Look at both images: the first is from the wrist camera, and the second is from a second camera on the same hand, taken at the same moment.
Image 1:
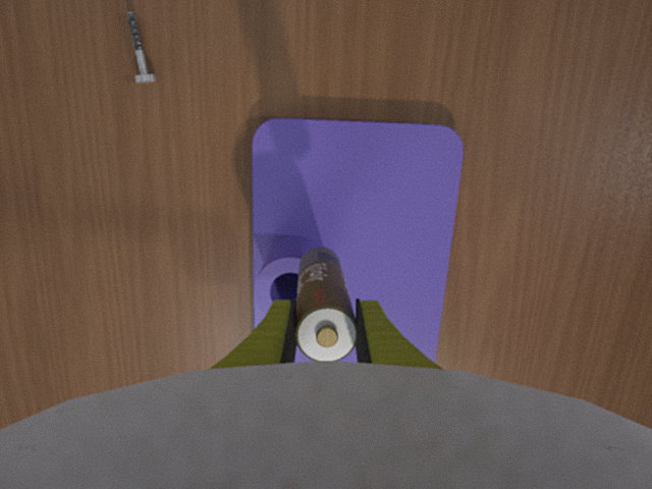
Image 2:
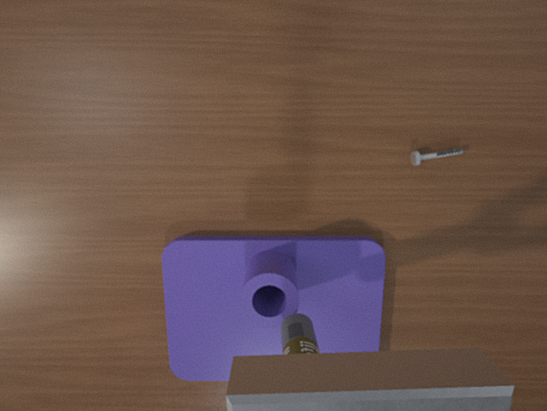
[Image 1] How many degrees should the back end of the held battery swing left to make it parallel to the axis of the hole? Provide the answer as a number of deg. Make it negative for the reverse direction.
2
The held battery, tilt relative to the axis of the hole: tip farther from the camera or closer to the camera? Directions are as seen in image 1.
Farther
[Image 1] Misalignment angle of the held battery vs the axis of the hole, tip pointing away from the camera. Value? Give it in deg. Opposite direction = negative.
2
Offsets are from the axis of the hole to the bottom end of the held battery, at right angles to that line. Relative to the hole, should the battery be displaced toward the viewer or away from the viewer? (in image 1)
Away from the viewer
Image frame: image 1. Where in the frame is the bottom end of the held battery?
(319, 266)
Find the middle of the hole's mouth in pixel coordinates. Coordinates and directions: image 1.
(291, 292)
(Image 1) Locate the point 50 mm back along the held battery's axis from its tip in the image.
(326, 335)
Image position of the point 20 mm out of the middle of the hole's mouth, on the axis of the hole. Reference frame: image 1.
(286, 318)
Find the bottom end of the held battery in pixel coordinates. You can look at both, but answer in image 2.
(296, 327)
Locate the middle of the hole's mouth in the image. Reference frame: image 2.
(269, 301)
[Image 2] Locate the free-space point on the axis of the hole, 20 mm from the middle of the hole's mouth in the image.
(268, 327)
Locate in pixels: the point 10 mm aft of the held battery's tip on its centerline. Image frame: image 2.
(299, 342)
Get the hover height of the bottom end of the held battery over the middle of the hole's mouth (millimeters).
4.3 mm
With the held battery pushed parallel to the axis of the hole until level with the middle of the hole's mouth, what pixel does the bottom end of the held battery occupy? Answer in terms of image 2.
(296, 321)
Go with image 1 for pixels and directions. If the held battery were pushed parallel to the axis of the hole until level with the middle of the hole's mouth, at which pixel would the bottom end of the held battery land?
(320, 262)
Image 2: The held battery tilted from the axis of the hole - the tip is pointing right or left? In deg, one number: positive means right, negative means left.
-2
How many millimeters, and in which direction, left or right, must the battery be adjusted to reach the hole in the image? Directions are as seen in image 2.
11.5 mm, left
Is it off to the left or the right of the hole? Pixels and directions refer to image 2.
right
